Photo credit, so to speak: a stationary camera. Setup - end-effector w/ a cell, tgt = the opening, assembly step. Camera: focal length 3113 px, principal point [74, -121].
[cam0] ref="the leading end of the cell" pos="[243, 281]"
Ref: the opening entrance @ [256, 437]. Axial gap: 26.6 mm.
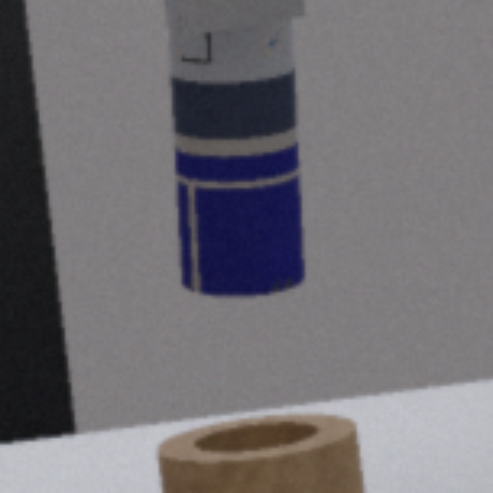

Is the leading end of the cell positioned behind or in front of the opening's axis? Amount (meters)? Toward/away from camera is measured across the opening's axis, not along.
Hard to tell from this view: somewhere between 0.0060 m in front and 0.0050 m behind. A closer look or another angle would help.

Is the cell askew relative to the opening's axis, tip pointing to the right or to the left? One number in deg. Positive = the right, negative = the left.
-4.3

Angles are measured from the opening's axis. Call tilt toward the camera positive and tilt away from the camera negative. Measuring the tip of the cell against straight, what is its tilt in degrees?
-6.2°

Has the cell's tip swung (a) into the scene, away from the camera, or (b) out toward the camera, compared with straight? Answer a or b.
a

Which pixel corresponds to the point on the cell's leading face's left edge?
[181, 284]

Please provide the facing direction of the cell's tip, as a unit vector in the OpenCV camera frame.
[0.06, 0.99, 0.13]

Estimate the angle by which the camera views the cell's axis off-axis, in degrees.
74.9 degrees

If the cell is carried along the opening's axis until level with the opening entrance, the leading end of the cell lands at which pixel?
[263, 436]
